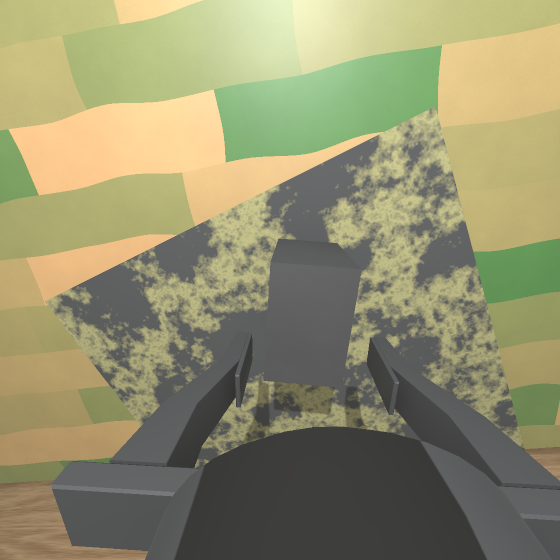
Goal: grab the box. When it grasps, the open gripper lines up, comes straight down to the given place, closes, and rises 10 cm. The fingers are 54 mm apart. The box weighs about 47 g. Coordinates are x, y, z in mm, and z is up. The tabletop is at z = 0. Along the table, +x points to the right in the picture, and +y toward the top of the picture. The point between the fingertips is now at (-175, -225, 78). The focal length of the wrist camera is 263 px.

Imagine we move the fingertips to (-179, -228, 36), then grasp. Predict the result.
It's held firmly, and lifts cleanly.

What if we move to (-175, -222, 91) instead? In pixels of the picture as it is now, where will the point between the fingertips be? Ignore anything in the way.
(311, 357)

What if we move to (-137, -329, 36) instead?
(353, 440)

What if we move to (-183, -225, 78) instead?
(292, 347)

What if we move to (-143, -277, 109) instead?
(389, 502)

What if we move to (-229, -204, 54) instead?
(208, 287)

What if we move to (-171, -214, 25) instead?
(312, 288)

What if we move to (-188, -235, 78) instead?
(283, 365)

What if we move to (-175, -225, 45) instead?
(306, 317)
